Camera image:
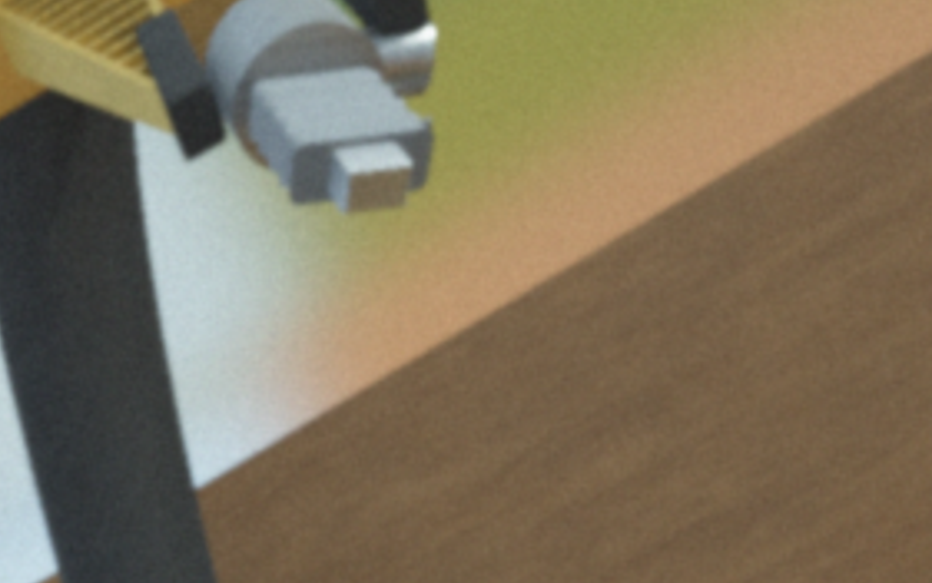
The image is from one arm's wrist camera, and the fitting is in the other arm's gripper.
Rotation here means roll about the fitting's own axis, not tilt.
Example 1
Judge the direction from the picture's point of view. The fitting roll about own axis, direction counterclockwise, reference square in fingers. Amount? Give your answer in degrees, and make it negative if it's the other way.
-22
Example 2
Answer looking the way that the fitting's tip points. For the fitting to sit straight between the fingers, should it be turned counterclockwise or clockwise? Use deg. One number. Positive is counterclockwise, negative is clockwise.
-22
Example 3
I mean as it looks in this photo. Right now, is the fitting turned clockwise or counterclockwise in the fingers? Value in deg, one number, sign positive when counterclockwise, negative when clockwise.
-22
